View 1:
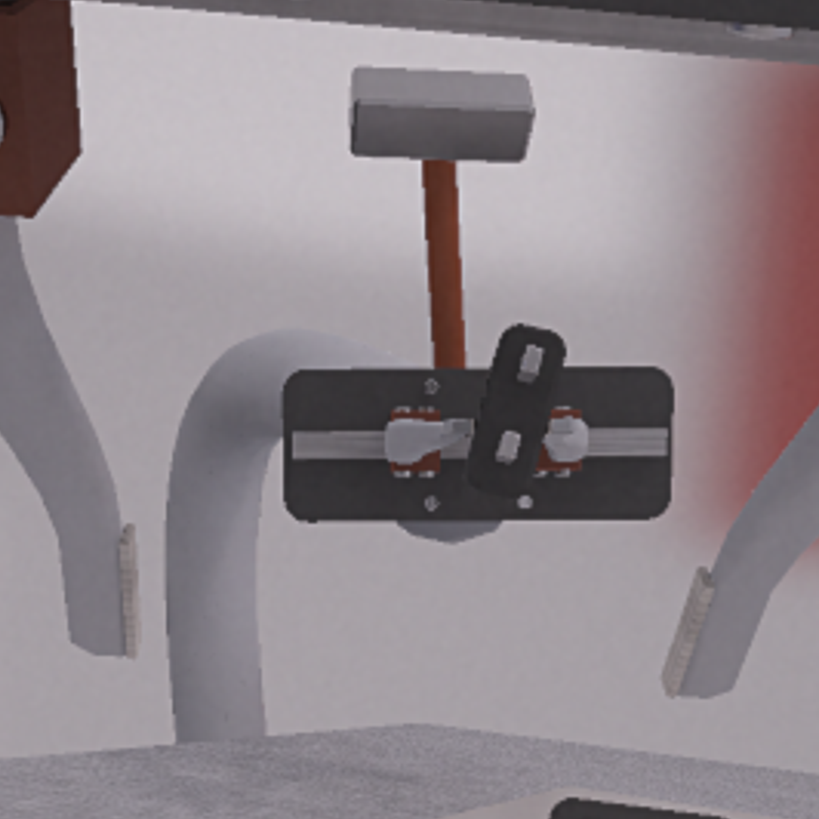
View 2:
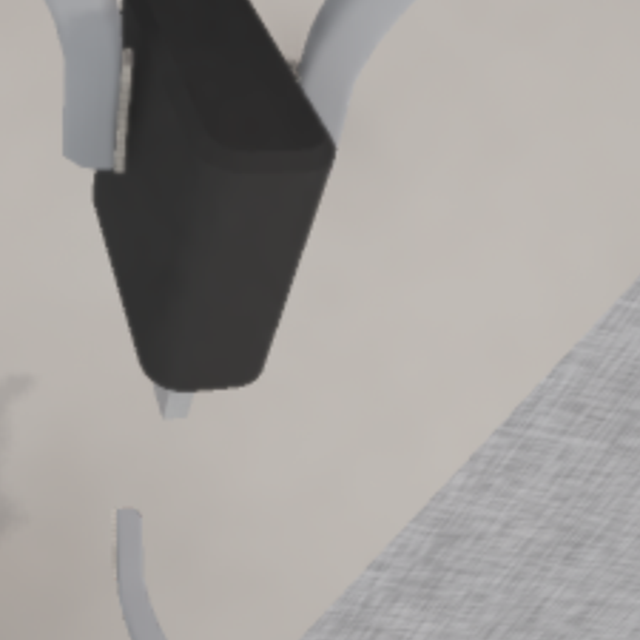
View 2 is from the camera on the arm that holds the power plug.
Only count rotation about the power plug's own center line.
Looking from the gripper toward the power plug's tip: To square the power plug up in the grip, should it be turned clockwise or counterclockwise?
Clockwise
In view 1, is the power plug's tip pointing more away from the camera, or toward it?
Toward
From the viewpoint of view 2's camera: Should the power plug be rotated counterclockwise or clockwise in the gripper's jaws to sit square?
Clockwise
